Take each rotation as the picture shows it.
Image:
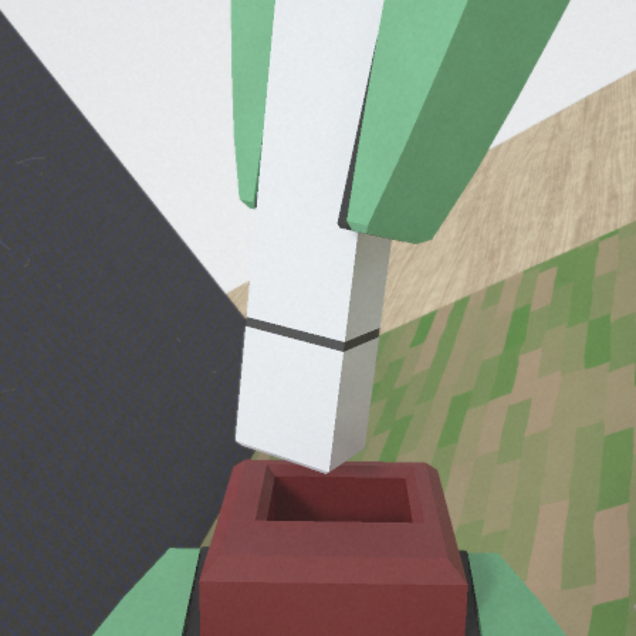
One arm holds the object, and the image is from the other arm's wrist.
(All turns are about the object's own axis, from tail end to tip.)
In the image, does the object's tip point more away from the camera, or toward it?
away
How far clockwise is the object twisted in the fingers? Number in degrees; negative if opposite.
-27
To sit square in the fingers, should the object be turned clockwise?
yes
